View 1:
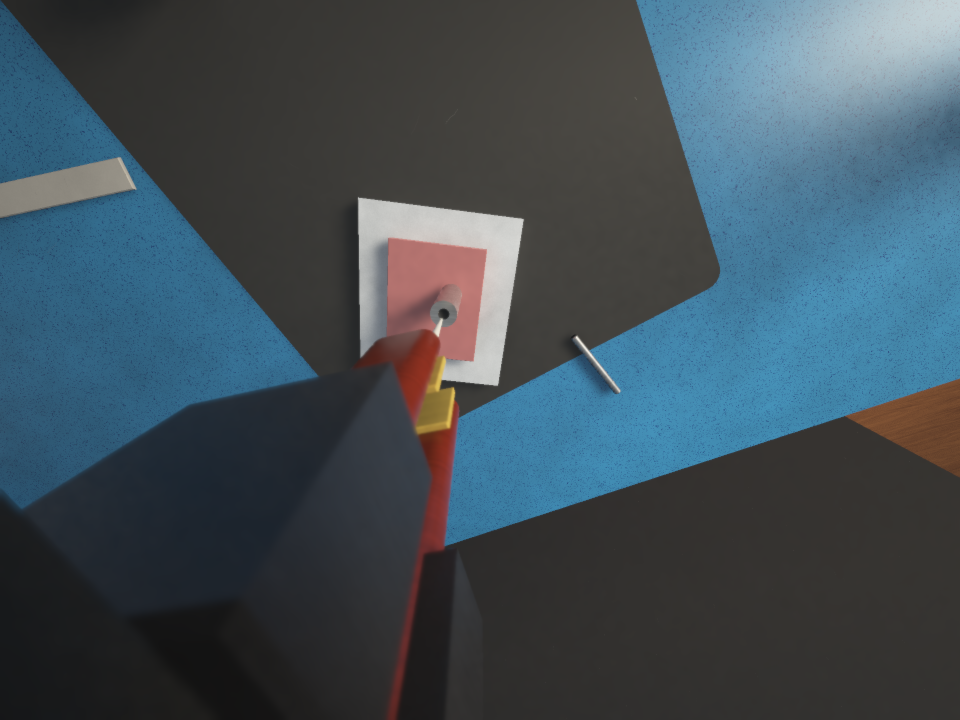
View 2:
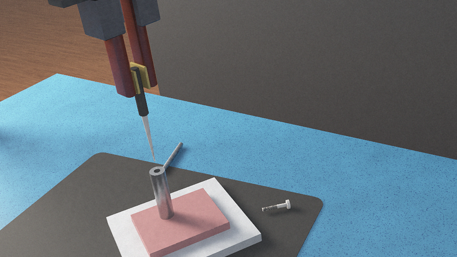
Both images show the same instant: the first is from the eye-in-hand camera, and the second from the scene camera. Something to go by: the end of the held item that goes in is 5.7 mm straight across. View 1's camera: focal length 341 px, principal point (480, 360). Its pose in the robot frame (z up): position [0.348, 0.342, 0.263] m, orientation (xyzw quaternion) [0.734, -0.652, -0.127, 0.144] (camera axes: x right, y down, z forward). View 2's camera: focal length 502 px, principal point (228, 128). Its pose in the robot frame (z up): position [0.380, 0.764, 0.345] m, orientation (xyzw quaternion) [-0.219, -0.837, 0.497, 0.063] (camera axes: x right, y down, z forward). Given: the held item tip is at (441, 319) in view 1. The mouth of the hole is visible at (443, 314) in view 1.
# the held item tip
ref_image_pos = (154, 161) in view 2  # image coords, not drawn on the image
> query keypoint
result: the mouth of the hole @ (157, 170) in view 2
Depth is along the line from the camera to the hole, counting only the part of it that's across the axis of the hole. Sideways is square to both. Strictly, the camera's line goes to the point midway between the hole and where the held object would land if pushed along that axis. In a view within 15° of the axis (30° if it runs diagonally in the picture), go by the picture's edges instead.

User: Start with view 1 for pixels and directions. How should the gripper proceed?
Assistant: It's lined up and straight, so push it straight in.
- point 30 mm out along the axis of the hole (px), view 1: (437, 329)
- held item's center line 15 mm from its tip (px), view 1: (438, 327)
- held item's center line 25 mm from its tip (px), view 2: (149, 139)
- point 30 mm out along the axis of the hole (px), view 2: (151, 144)
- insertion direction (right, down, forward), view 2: [0.11, 0.86, 0.50]
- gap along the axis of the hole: 11.5 mm
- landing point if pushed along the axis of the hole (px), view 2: (156, 170)
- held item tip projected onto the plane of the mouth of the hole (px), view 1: (443, 313)
